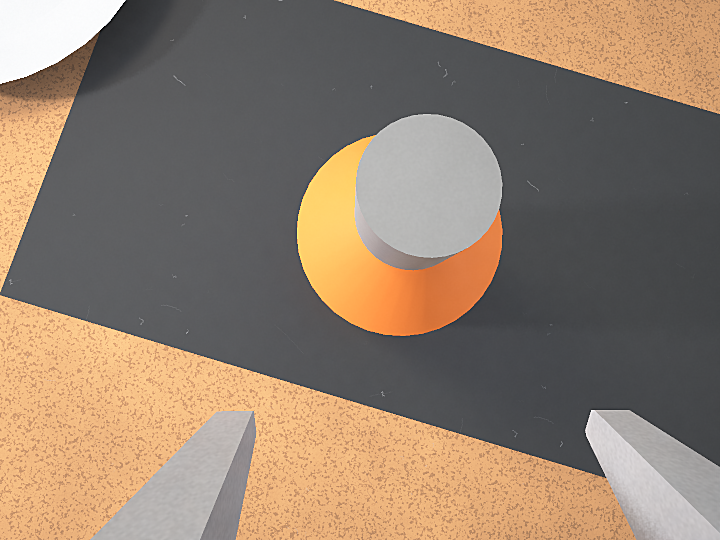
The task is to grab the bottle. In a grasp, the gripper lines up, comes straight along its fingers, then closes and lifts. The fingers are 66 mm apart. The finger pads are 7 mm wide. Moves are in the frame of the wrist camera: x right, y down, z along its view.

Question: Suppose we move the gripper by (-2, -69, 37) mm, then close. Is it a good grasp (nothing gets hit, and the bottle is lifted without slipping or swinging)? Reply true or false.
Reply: true

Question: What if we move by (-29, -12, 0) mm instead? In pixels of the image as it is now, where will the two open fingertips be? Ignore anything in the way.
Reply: (104, 357) and (440, 357)
